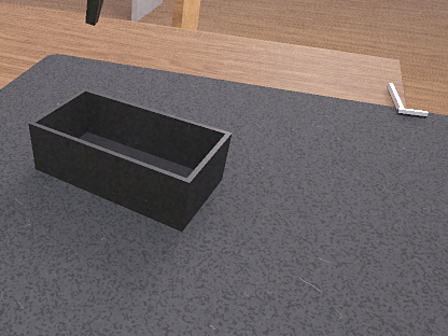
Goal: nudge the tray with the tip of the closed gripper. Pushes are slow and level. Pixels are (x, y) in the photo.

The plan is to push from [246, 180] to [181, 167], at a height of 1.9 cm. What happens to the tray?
It slides along with almost no turn.
